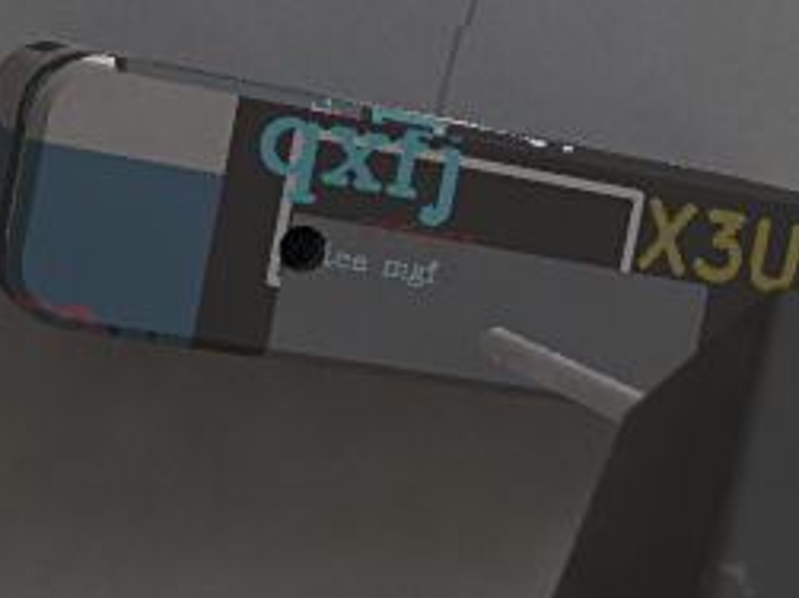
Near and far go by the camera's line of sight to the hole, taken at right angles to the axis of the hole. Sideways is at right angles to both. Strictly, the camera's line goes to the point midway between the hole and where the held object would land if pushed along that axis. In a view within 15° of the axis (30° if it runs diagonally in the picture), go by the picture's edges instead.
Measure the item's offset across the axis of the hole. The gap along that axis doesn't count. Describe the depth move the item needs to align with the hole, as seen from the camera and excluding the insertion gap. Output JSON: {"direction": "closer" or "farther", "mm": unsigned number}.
{"direction": "closer", "mm": 0.6}
